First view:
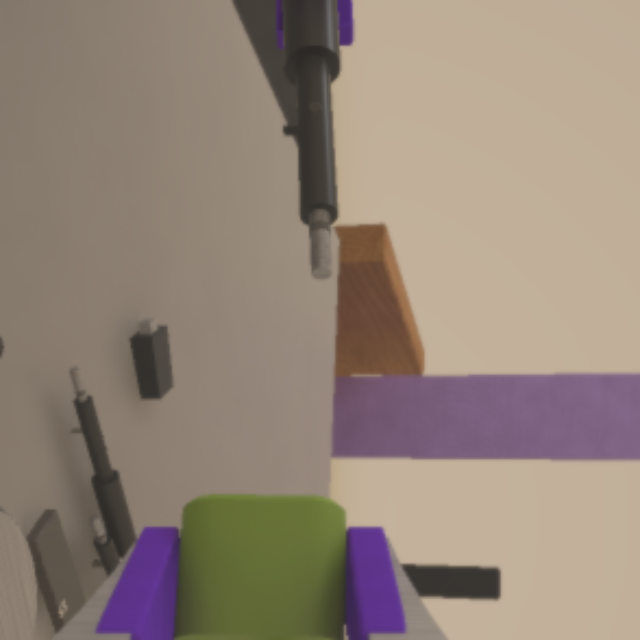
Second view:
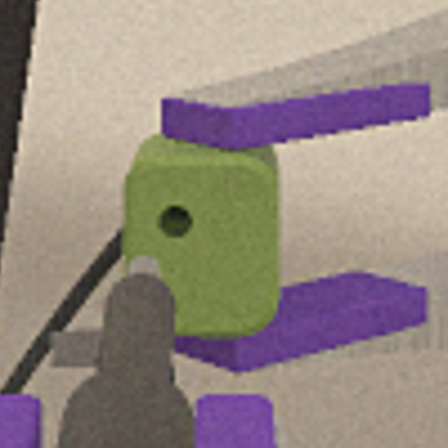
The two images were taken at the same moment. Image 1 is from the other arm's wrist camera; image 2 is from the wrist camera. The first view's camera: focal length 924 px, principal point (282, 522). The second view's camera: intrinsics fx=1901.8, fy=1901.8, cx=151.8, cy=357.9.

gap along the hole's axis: 55.9 mm
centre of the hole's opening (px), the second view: (175, 222)
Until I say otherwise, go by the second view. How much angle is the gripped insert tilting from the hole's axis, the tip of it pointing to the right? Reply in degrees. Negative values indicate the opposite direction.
-1.8
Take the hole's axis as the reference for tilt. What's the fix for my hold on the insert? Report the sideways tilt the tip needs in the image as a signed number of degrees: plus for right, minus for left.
1.8°
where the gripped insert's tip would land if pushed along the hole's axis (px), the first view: (317, 528)
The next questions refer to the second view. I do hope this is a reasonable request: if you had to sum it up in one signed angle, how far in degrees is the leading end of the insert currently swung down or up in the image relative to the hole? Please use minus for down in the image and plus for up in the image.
+3.1°
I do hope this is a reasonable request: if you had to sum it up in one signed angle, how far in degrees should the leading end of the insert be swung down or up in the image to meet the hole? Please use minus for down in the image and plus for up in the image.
-3.1°
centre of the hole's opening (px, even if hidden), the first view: (290, 525)
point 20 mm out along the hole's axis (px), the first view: (293, 427)
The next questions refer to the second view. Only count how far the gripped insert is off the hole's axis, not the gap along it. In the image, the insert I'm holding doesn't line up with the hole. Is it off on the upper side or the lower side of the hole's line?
upper
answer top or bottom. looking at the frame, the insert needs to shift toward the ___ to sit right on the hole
bottom
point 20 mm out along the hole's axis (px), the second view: (169, 249)
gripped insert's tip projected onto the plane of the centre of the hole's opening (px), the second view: (166, 190)
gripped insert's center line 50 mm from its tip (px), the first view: (313, 82)
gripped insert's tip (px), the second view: (144, 273)
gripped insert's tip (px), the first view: (321, 273)
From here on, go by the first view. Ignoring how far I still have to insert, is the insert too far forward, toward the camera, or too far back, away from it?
It's too far back.
